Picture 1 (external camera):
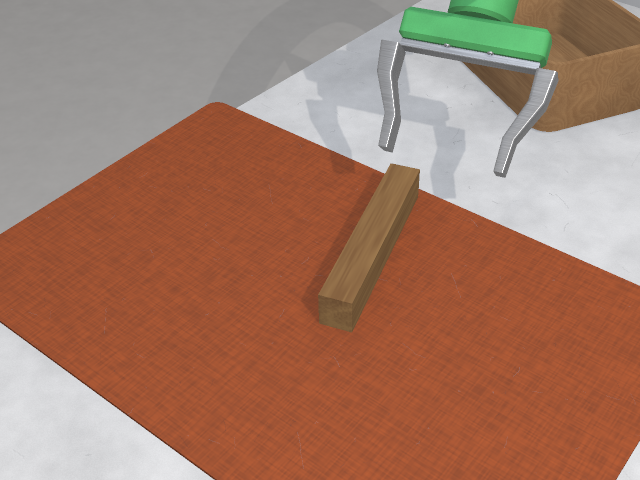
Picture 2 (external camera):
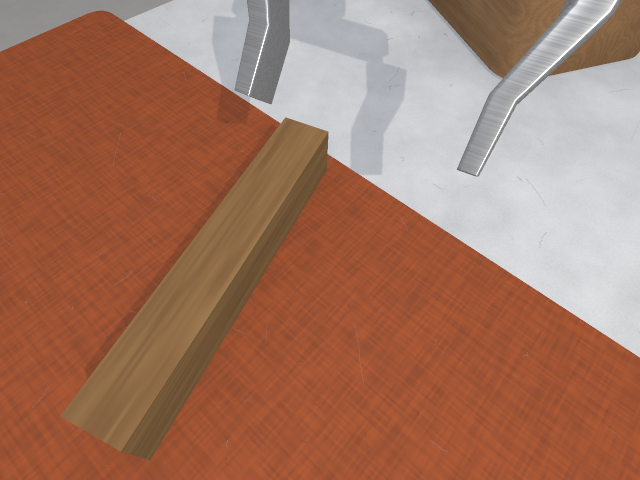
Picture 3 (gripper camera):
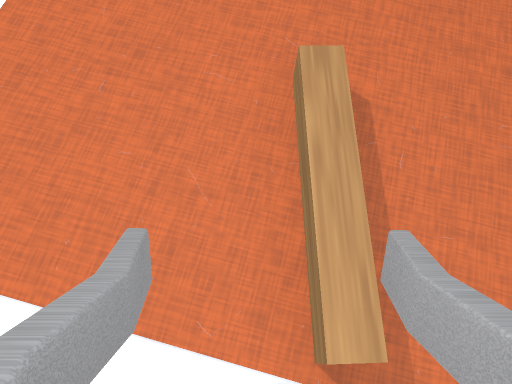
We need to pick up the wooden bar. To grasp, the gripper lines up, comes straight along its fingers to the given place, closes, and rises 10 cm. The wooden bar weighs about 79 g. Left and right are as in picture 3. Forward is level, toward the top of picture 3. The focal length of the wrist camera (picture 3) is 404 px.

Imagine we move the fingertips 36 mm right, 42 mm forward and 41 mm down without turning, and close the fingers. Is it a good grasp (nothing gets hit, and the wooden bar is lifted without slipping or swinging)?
Yes

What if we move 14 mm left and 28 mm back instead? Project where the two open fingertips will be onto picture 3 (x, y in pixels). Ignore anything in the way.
(97, 341) and (352, 340)

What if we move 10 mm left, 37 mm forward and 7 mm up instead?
(130, 153) and (353, 157)
